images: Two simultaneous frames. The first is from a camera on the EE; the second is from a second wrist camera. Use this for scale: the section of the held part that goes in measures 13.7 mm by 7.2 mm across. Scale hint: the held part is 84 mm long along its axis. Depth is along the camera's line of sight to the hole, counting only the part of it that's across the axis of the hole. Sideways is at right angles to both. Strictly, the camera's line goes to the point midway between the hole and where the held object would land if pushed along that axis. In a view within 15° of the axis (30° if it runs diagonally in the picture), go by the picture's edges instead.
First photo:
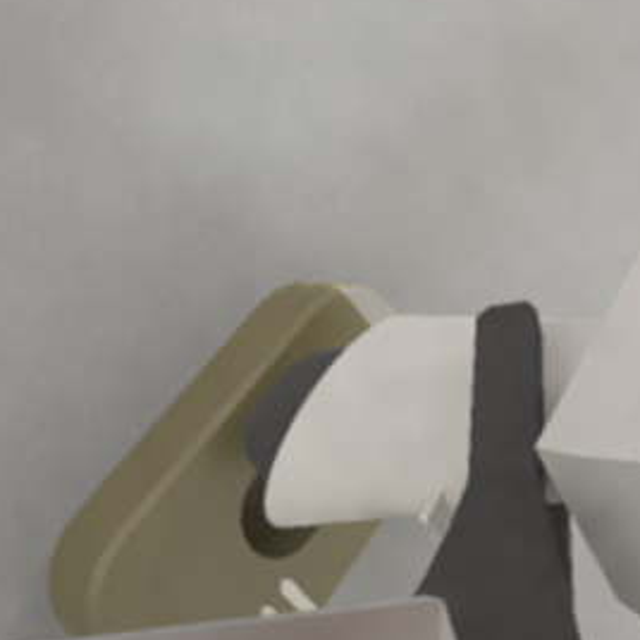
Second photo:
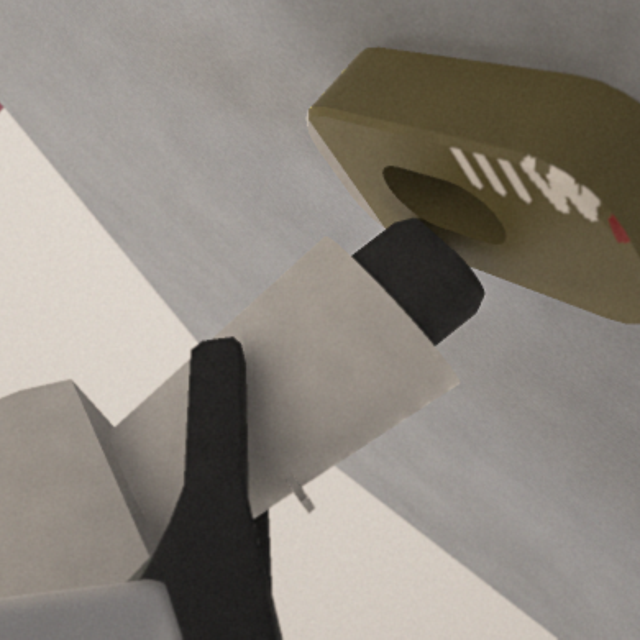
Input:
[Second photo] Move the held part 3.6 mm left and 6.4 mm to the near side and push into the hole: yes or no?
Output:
No. Tilt the held part's tail end 13 degrees right and 7 degrees to the near side, pivoting on its tip. Roll it 8 degrees counterclockwise, as seen from its tail end. Then make that move, and slide it straight in.

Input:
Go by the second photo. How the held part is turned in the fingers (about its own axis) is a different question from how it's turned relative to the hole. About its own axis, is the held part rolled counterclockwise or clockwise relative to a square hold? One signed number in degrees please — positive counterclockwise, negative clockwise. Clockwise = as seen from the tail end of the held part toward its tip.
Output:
-2
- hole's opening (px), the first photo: [305, 478]
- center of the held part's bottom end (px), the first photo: [285, 414]
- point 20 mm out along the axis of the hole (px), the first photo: [427, 519]
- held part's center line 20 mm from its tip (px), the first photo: [446, 409]
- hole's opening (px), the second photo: [441, 204]
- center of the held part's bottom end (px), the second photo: [447, 255]
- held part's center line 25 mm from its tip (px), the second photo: [255, 405]
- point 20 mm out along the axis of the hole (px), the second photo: [317, 360]
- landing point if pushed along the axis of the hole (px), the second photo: [456, 244]
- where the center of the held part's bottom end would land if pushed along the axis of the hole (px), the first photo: [277, 412]

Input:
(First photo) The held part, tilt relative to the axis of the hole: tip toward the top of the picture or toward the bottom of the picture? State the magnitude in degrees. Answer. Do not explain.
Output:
11 degrees down

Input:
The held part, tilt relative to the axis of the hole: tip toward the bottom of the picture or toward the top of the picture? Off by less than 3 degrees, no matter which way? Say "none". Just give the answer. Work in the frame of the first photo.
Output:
down
